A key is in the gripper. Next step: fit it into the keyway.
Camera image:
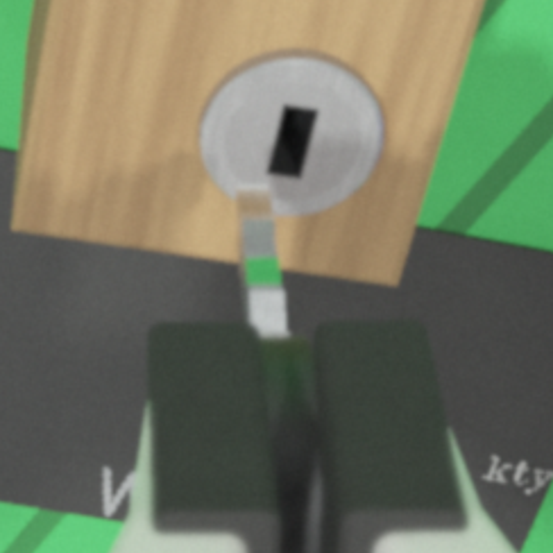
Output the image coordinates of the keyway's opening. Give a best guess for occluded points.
(292, 141)
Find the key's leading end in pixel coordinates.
(251, 194)
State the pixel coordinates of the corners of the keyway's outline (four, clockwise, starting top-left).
(283, 103), (319, 109), (300, 179), (265, 173)
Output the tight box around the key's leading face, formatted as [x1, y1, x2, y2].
[235, 184, 267, 204]
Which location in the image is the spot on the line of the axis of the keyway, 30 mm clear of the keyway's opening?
(319, 328)
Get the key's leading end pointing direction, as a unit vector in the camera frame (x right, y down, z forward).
[0.00, -0.55, 0.84]
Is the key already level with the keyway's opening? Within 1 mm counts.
no
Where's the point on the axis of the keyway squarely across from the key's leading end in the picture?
(303, 215)
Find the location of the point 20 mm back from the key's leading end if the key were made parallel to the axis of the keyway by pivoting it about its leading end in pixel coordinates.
(266, 327)
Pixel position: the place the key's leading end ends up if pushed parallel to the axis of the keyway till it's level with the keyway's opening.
(243, 121)
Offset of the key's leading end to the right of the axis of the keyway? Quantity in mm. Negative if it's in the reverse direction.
-4.3
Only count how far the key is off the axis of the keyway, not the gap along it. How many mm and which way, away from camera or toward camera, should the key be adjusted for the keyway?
2.9 mm away from the camera.
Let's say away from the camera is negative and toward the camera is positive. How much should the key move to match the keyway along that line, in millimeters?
-2.9 mm
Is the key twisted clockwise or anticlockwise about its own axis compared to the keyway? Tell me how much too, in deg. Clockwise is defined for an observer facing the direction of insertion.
10 degrees anticlockwise
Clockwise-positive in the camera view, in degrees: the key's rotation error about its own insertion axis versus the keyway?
-10°
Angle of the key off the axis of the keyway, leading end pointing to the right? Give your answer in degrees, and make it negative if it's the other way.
0
